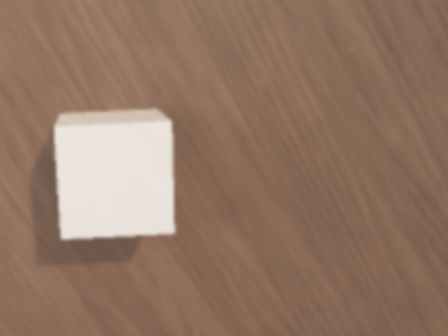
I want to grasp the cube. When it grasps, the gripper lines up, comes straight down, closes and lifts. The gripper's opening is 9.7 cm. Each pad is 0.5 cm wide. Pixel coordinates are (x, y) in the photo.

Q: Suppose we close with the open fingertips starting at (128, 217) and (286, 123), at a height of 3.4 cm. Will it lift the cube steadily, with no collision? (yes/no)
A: no
